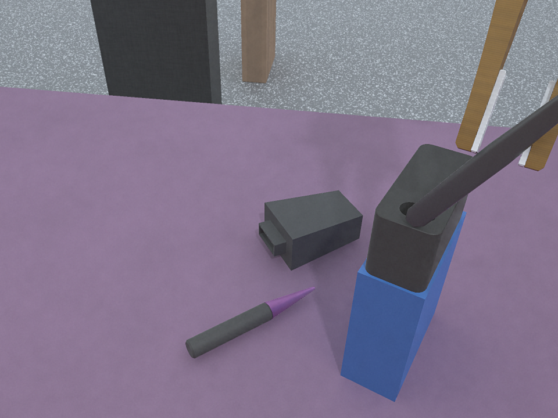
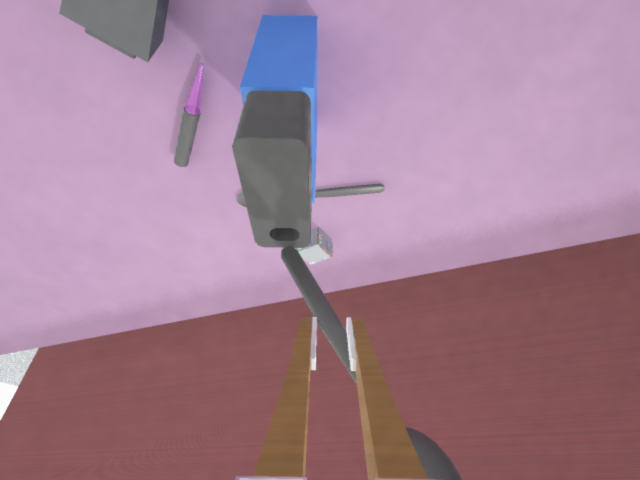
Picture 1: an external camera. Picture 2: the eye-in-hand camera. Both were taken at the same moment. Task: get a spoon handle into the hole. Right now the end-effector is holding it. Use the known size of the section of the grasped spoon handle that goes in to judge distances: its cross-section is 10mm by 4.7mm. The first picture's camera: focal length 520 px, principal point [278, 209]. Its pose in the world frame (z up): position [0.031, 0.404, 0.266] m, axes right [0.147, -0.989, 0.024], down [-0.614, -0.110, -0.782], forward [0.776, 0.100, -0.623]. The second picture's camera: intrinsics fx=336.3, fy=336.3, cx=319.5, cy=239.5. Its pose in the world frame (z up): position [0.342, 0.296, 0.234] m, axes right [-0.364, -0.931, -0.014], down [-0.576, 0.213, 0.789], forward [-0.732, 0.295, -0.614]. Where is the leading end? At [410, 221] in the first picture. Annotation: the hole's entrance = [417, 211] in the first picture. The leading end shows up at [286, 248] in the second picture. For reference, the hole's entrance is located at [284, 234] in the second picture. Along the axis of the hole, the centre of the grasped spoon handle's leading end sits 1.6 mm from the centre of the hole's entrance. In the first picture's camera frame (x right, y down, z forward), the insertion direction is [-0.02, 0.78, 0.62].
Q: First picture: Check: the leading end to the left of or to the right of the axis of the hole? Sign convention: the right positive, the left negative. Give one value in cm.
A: -0.18
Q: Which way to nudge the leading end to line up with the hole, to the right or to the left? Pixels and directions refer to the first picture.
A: right
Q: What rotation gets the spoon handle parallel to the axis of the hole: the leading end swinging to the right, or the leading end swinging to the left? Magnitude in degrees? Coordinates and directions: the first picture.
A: right, 28.5°
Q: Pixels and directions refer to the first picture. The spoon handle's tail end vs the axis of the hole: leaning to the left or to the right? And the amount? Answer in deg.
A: right, 28.5°
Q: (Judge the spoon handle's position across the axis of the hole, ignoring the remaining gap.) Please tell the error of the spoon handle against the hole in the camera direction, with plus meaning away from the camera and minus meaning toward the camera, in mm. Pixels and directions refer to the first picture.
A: -10.2 mm
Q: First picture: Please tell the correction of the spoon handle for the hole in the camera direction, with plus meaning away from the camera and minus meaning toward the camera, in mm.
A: +10.2 mm
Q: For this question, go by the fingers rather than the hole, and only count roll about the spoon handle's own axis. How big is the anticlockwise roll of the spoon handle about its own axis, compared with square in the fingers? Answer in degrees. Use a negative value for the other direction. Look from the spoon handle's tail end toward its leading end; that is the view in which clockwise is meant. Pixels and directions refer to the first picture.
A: -0.8
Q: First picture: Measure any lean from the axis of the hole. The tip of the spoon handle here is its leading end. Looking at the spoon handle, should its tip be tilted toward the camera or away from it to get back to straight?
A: toward
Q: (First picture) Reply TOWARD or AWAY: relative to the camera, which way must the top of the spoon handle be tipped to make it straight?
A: AWAY
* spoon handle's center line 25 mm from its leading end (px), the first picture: [450, 191]
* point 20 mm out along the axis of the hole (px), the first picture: [426, 174]
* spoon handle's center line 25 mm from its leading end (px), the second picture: [306, 284]
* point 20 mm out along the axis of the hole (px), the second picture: [281, 266]
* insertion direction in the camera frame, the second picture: [0.01, -0.79, 0.61]
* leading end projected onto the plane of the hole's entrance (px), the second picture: [286, 246]
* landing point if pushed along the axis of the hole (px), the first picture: [410, 224]
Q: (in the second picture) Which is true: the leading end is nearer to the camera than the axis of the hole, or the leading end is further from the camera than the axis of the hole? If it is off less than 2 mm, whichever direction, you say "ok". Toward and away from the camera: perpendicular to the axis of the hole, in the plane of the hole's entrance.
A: further
